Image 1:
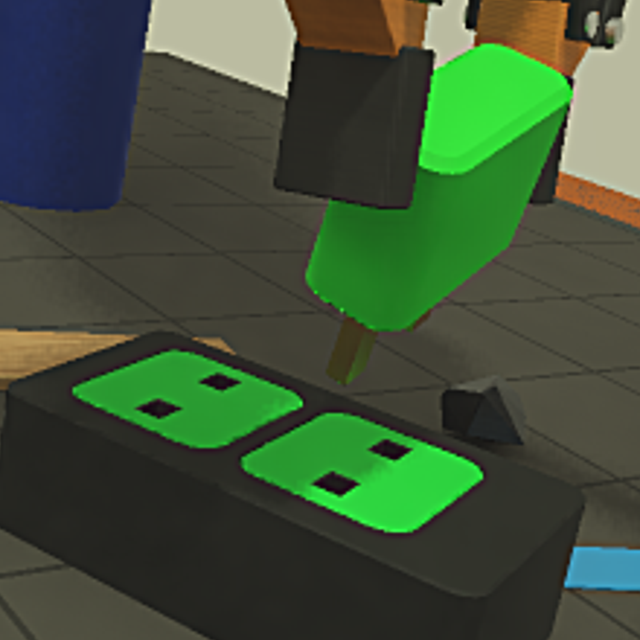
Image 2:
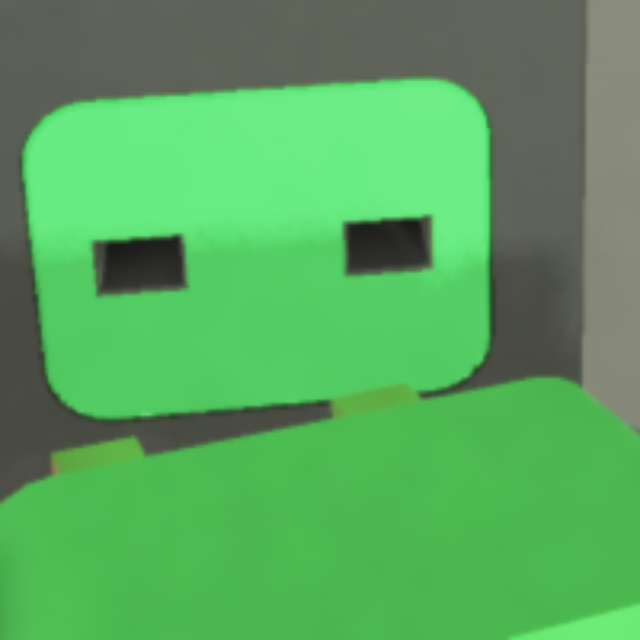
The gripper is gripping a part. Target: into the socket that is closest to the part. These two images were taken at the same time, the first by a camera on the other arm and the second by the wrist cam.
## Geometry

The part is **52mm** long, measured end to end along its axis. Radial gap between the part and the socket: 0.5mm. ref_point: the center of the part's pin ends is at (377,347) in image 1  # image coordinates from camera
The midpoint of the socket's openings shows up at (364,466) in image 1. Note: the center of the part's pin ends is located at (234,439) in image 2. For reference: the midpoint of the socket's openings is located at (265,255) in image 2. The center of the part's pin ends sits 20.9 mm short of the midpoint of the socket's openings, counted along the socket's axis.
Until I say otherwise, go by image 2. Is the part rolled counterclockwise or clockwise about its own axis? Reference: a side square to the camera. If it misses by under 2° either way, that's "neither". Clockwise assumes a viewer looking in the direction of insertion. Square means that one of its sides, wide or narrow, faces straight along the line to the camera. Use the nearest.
Clockwise
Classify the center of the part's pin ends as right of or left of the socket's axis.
Left
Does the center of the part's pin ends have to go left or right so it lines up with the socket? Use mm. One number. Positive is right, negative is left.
2.8
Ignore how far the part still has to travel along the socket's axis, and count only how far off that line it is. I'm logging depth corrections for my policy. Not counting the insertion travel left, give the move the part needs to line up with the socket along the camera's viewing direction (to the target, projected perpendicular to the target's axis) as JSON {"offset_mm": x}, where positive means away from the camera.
{"offset_mm": -3.3}
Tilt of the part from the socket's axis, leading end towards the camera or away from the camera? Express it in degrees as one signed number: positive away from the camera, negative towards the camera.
14
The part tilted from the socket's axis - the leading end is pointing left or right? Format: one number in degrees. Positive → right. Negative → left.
-15
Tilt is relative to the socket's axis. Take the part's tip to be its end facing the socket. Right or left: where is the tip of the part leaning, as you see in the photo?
left
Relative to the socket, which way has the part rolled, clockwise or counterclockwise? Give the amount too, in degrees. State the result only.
Clockwise, 2°
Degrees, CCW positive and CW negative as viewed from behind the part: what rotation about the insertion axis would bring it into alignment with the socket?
2°
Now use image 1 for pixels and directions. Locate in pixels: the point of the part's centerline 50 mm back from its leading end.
(468,107)
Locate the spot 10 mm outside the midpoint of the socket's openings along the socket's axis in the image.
(375,414)
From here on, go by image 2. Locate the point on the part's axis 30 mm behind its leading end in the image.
(359,625)
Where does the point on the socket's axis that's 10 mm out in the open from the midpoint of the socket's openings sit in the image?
(267,320)
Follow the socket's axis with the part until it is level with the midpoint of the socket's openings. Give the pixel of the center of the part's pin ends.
(234,289)
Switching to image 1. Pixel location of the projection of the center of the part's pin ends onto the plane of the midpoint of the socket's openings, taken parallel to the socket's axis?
(354,455)
